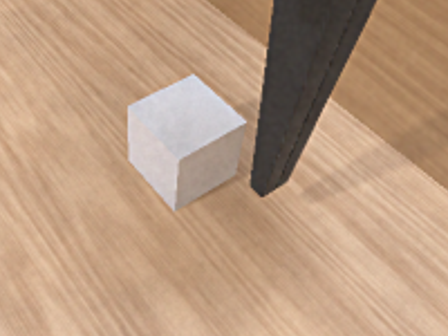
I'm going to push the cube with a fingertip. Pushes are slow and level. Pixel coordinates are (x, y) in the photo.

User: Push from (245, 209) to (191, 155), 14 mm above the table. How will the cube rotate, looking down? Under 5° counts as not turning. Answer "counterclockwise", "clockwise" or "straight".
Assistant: straight
